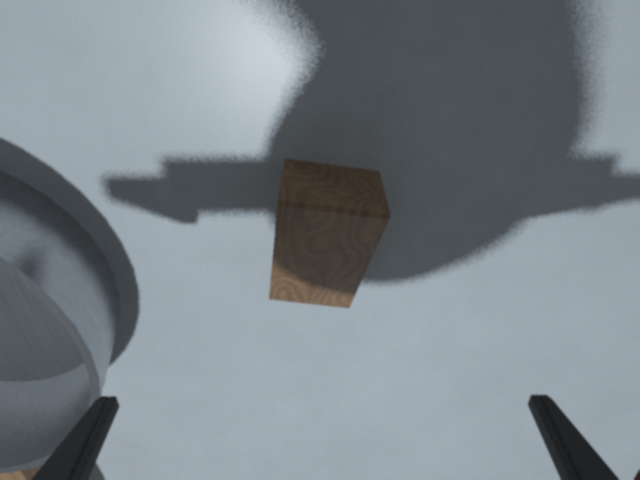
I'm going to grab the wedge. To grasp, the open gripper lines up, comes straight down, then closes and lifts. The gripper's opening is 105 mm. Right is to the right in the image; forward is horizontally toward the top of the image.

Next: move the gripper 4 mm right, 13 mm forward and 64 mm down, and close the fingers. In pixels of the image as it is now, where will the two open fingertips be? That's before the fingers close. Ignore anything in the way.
(187, 228) and (482, 226)

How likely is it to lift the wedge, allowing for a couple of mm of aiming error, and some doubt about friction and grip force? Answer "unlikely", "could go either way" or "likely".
likely

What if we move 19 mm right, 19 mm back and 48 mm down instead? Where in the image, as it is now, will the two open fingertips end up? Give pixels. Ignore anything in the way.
(229, 326) and (517, 324)

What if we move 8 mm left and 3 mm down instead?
(91, 389) and (492, 388)

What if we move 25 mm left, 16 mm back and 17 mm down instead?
(70, 389) and (414, 388)

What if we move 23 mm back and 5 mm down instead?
(143, 435) and (503, 434)

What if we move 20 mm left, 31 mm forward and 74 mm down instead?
(116, 169) and (414, 168)

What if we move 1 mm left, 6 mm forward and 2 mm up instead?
(104, 391) and (531, 389)

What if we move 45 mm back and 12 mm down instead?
(162, 460) and (482, 458)
